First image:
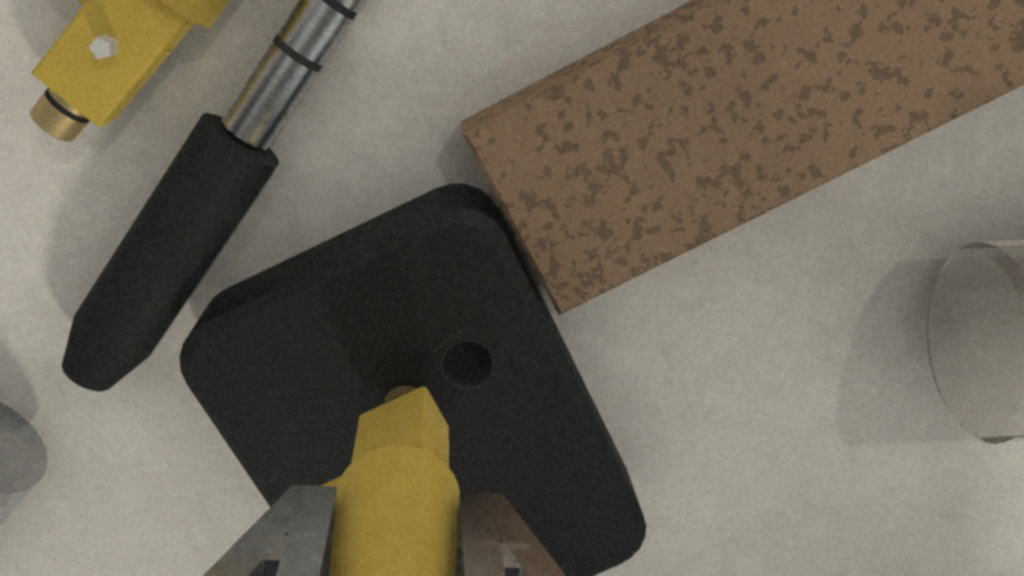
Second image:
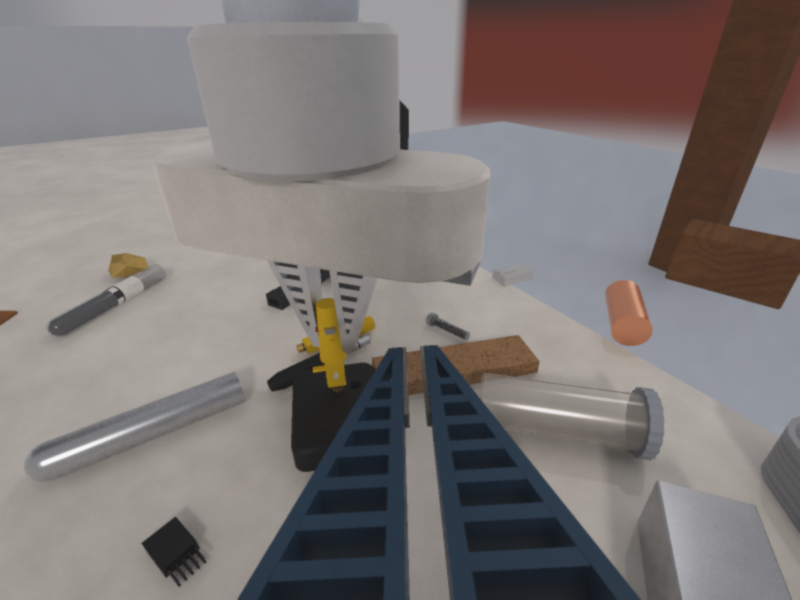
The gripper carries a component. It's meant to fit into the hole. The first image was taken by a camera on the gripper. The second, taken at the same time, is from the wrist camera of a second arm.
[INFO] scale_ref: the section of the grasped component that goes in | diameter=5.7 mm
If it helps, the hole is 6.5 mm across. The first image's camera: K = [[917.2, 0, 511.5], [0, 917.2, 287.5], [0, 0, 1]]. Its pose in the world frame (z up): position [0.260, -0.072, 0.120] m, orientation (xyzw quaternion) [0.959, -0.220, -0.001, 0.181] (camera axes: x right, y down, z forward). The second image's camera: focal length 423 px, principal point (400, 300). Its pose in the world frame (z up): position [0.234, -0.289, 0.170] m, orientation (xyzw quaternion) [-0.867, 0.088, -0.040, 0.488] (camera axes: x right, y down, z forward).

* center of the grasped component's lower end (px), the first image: (405, 404)
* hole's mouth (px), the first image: (467, 365)
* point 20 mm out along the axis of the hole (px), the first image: (473, 445)
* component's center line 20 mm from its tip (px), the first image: (399, 490)
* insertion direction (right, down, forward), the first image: [-0.08, -0.35, 0.93]
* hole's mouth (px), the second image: (355, 384)
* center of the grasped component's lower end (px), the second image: (337, 388)
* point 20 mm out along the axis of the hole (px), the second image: (352, 355)
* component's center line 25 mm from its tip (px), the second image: (332, 351)
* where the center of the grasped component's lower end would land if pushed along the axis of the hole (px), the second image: (337, 389)
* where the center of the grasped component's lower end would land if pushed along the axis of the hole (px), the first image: (405, 404)
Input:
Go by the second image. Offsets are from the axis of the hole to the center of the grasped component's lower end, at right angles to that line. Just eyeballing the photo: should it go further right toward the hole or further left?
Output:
It should go further right.
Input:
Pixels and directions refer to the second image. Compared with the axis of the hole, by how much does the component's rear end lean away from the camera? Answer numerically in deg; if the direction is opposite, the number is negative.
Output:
0
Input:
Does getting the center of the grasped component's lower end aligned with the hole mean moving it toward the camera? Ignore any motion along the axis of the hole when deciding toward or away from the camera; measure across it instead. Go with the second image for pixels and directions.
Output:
no
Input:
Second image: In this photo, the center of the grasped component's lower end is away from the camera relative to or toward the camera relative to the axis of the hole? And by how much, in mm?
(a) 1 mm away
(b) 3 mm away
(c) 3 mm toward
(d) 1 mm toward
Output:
d
